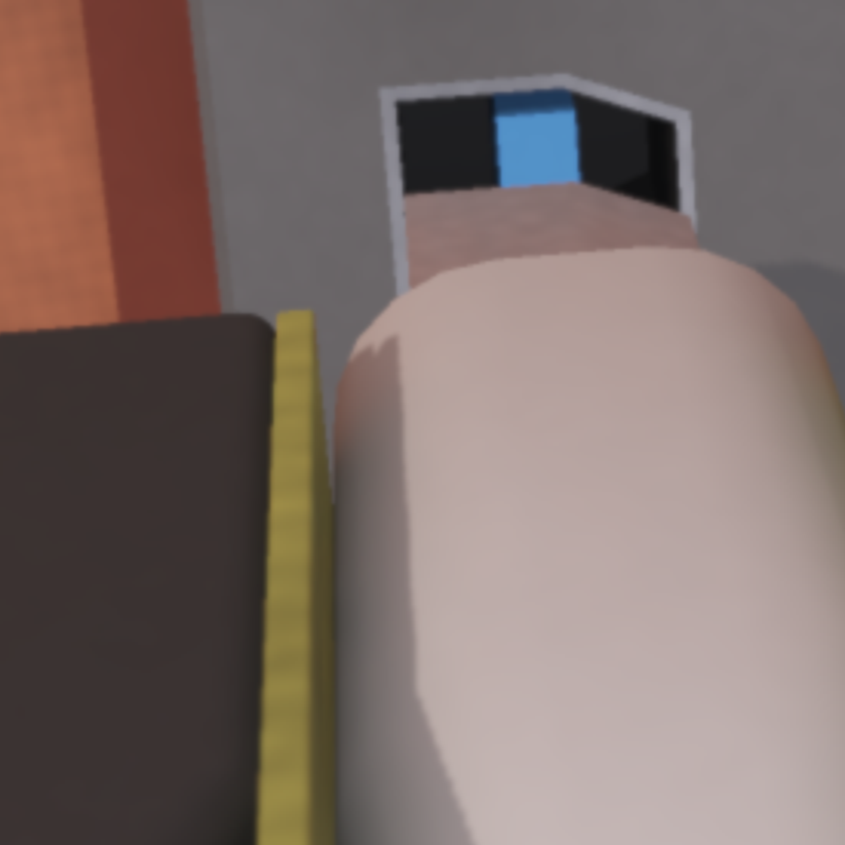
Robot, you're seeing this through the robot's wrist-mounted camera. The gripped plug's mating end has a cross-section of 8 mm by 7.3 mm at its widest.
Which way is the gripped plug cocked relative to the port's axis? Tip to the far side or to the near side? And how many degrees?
0.1° to the near side
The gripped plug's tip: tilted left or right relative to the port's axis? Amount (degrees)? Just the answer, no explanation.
0.2° left
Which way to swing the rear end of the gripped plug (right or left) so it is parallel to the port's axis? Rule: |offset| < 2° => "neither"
neither
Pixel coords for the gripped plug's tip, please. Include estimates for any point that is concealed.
(555, 323)
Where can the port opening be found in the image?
(544, 230)
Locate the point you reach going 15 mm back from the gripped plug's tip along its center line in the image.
(599, 589)
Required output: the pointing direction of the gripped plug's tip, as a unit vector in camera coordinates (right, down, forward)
[-0.09, -0.35, 0.93]
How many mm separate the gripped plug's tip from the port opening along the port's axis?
7.1 mm
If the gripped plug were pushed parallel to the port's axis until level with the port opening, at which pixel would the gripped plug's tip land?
(539, 225)
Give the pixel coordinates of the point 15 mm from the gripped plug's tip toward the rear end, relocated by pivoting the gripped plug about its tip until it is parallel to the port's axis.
(597, 589)
